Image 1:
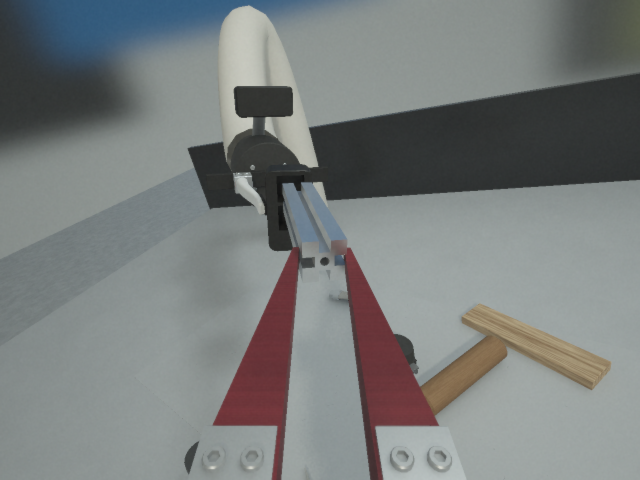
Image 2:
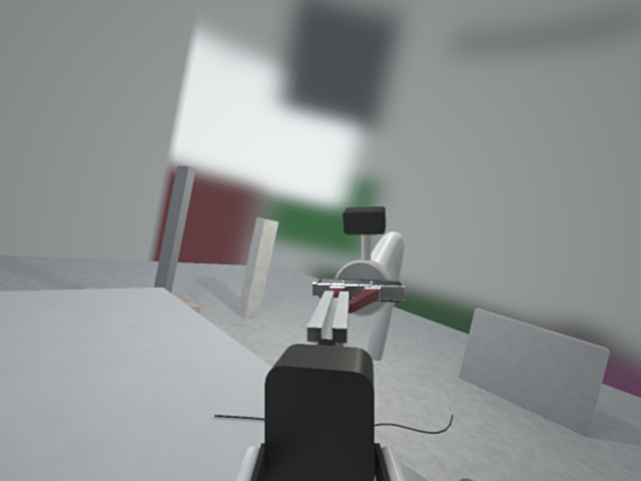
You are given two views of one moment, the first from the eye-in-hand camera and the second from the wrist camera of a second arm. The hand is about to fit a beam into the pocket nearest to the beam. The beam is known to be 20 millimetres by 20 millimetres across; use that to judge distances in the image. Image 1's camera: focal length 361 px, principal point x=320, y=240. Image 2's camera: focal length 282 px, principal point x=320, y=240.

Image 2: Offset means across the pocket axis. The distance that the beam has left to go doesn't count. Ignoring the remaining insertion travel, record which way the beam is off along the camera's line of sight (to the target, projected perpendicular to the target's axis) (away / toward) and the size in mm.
Toward, 0.9 mm
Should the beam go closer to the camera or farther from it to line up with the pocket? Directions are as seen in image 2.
Farther
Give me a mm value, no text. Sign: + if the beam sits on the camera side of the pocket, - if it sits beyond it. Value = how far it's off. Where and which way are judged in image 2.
0.9
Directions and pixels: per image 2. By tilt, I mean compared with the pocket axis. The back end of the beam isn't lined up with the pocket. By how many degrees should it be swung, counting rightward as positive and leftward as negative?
+4°
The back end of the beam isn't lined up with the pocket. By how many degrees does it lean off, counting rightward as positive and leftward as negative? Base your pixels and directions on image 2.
-4°
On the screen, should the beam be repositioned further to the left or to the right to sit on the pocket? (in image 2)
It should be repositioned further to the right.
